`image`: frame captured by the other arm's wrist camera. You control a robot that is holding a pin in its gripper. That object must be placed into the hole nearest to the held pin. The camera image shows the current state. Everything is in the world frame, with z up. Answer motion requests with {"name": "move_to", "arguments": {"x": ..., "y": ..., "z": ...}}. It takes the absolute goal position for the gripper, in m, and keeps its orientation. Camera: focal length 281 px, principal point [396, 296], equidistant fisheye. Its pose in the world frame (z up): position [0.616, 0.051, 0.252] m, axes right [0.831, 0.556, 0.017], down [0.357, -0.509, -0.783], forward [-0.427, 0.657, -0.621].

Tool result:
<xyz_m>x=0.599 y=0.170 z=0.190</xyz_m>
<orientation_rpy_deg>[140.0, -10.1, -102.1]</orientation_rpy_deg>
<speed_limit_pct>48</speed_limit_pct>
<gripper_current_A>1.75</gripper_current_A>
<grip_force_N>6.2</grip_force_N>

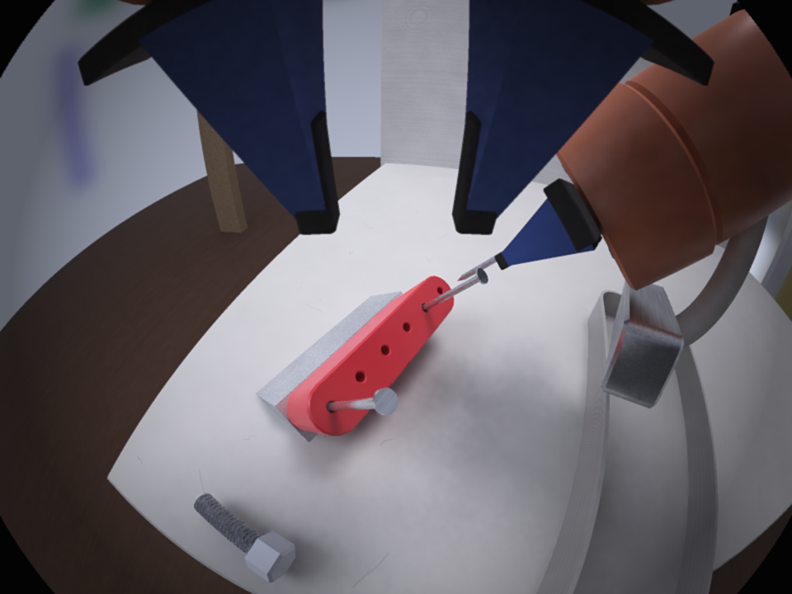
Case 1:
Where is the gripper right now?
x=0.599 y=0.170 z=0.190
